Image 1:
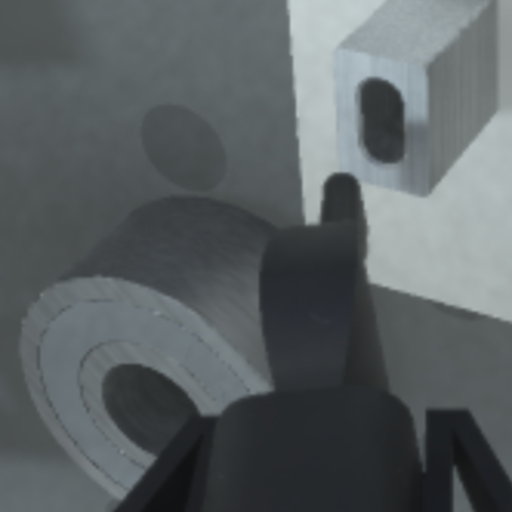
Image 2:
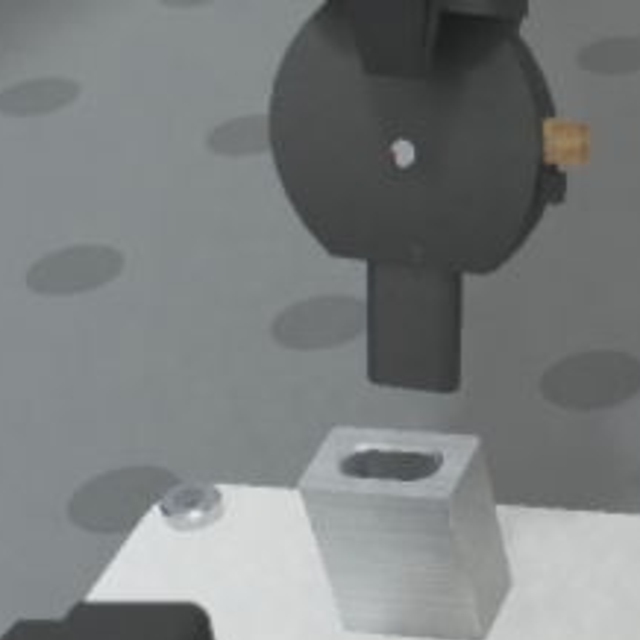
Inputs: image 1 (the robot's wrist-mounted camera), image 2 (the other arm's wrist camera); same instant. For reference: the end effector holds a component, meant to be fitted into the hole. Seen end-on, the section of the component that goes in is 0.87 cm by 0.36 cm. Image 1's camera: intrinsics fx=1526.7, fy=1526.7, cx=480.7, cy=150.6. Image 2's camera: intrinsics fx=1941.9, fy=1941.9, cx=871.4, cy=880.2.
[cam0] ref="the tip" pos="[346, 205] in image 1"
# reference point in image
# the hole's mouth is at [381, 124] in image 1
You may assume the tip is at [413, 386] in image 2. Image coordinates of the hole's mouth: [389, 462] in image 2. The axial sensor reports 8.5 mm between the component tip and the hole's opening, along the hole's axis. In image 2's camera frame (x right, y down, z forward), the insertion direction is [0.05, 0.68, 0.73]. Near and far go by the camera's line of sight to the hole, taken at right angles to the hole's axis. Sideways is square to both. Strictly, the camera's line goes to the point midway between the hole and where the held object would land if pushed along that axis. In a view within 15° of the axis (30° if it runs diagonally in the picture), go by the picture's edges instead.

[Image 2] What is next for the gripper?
Tilt the component's tail end 15.3 degrees to the left and 20.0 degrees toward the viewer, pivoting on its tip. Twist it 4.8 degrees clockwise, as seen from its tail end. Move the component 4.0 mm to the left and 1.7 mm away from the viewer. Then guide it straight in.
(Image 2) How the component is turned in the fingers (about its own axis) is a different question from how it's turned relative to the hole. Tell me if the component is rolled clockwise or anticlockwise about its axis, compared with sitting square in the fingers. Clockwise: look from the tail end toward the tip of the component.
Anticlockwise
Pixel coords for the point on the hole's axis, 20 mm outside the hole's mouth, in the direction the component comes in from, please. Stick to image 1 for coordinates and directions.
[279, 232]
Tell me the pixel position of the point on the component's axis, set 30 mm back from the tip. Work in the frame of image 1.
[325, 441]
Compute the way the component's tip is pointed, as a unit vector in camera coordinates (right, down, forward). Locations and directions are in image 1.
[-0.02, -0.61, 0.79]
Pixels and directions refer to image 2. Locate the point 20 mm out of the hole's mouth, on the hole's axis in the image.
[337, 273]
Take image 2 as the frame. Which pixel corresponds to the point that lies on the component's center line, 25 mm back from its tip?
[417, 96]
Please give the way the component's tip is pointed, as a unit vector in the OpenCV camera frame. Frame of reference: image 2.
[-0.11, 0.91, 0.40]
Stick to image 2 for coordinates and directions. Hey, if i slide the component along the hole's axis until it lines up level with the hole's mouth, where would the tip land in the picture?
[433, 462]
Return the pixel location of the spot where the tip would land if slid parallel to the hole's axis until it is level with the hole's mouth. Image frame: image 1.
[385, 161]
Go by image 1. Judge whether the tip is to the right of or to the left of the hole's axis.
Right
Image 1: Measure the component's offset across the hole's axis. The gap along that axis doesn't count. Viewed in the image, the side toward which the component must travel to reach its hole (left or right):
Left
